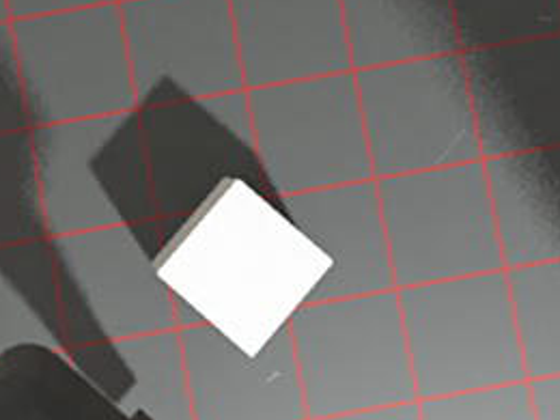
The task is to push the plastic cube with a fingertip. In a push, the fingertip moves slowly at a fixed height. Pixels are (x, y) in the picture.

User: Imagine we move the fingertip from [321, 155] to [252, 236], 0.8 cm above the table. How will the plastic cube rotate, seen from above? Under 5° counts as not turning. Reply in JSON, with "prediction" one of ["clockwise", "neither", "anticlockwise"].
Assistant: {"prediction": "neither"}
